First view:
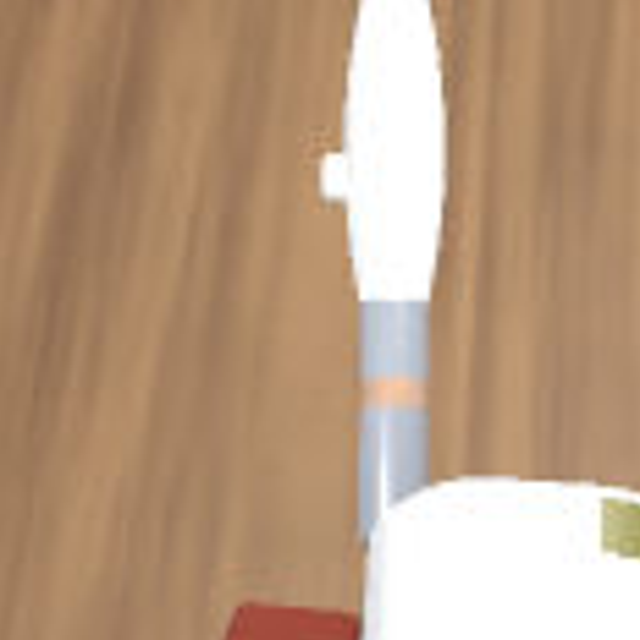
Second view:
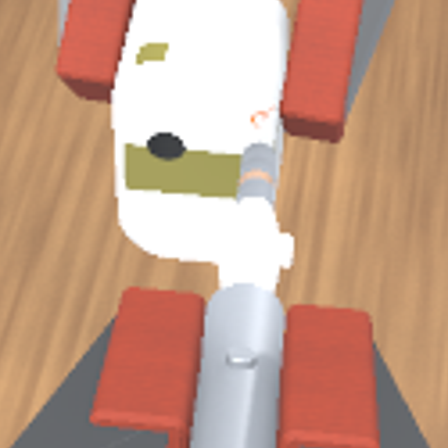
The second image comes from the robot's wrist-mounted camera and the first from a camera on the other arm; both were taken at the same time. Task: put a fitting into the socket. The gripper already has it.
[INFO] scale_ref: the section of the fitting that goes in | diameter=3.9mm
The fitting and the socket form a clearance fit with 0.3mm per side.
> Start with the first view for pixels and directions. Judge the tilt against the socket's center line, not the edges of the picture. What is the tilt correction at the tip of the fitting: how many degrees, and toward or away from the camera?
21° toward the camera

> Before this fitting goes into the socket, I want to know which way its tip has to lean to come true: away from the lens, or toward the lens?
Toward the lens

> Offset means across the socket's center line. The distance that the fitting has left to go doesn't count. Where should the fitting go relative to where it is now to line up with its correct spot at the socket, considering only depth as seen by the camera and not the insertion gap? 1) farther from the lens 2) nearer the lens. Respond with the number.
1

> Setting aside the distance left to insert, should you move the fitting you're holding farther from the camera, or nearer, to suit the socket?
Farther

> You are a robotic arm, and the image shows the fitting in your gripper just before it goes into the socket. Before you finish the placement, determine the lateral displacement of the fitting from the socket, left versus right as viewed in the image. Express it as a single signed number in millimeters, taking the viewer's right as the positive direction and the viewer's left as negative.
-10.7 mm

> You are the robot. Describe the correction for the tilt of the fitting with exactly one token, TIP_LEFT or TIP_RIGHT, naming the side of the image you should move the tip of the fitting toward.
TIP_LEFT

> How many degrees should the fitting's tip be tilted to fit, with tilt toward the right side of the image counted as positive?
-2°
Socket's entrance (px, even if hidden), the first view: (576, 568)
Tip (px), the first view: (393, 541)
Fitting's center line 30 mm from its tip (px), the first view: (394, 51)
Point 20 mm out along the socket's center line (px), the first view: (580, 283)
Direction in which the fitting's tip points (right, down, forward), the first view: [0.00, 0.98, -0.21]
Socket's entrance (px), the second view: (166, 146)
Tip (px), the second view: (259, 157)
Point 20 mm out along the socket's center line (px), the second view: (137, 278)
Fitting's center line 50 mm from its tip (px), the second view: (237, 399)
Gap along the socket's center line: 0.8 mm
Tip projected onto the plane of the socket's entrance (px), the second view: (259, 152)
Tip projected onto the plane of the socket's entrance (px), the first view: (392, 553)

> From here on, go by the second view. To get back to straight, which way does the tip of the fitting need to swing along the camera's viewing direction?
Toward the camera

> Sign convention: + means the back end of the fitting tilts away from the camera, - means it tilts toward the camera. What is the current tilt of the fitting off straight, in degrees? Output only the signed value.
-21
